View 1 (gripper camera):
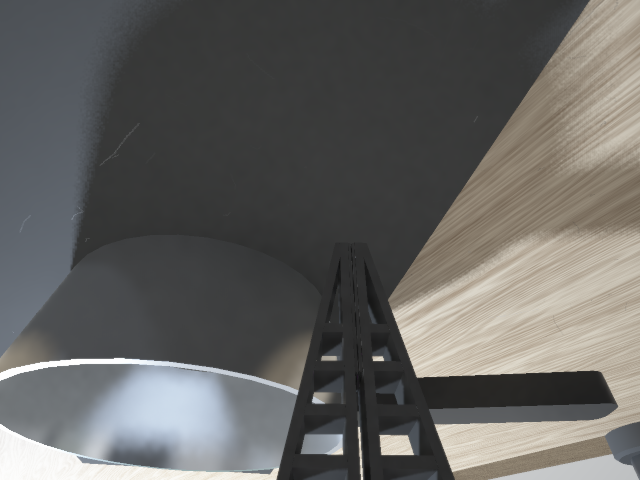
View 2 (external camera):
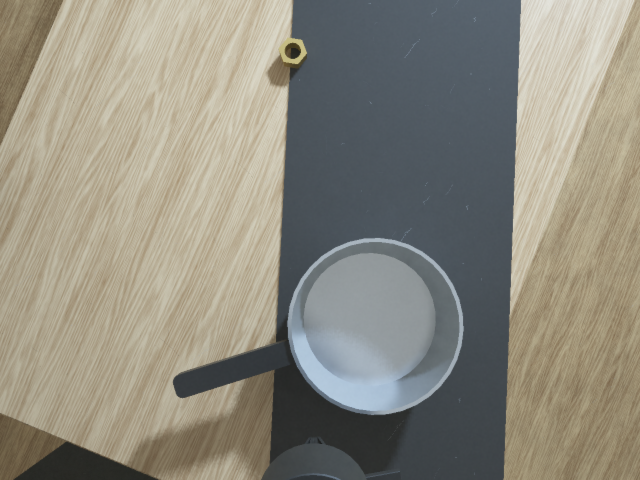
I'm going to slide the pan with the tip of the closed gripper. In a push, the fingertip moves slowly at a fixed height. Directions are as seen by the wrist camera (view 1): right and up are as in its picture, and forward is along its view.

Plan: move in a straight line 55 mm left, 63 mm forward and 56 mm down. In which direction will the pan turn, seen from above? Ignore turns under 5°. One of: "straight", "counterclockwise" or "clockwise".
straight
